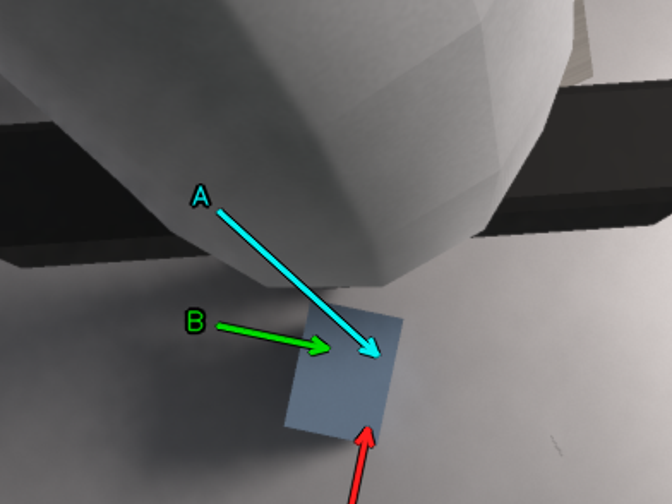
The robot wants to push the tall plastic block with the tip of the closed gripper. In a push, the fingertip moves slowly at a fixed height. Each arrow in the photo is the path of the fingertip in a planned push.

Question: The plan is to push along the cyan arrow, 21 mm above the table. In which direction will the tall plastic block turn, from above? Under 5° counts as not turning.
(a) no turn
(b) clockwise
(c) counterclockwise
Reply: b
